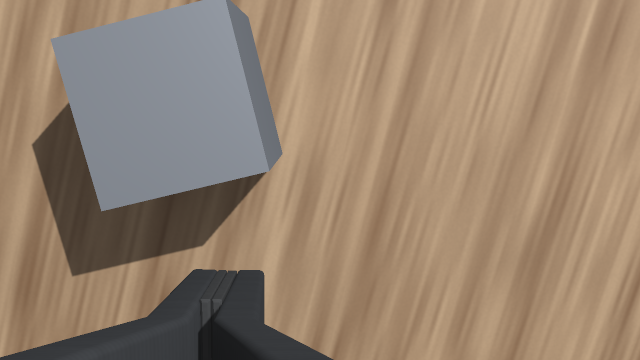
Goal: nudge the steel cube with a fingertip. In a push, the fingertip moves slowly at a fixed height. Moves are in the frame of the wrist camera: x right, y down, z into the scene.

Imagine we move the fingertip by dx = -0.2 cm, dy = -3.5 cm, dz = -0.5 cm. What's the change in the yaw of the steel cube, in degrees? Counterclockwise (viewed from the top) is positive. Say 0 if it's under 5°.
8
